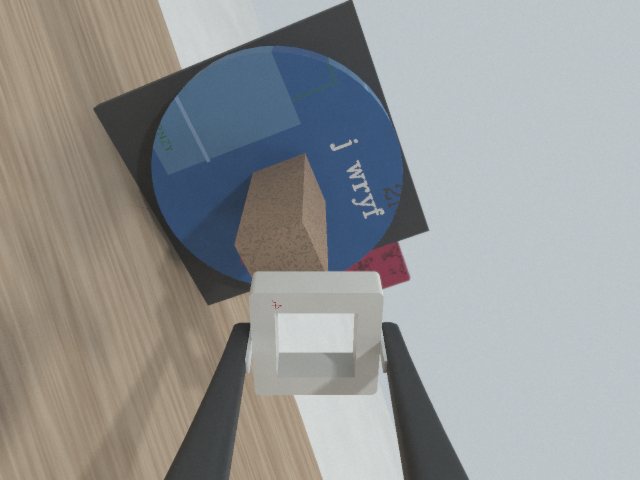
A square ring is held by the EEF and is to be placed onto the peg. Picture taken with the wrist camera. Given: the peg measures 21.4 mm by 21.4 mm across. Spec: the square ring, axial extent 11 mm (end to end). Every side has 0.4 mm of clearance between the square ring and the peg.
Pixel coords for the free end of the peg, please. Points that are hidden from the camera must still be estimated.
(282, 262)
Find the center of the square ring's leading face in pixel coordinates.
(316, 322)
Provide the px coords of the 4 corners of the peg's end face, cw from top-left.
(234, 244), (302, 220), (328, 279), (264, 301)
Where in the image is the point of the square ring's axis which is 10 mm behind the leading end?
(316, 344)
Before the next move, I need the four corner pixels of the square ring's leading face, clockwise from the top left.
(252, 270), (379, 270), (373, 369), (258, 369)
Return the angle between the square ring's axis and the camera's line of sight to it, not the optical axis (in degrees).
36
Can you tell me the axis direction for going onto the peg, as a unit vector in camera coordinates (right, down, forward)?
[-0.01, -0.47, 0.88]
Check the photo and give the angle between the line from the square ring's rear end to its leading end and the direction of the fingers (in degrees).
0
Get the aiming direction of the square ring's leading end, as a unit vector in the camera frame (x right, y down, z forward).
[-0.01, -0.47, 0.88]
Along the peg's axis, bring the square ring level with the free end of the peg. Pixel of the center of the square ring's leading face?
(316, 302)
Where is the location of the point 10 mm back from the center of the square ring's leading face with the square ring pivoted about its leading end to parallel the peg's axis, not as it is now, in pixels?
(316, 344)
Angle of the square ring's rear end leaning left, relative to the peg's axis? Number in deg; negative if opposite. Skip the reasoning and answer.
0
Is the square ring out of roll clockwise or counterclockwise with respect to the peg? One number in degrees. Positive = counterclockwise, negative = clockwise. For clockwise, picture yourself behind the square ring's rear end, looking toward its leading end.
-22
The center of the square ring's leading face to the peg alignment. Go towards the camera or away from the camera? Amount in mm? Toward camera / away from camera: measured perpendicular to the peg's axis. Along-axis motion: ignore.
14 mm towards
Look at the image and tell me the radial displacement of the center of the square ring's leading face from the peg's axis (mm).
17
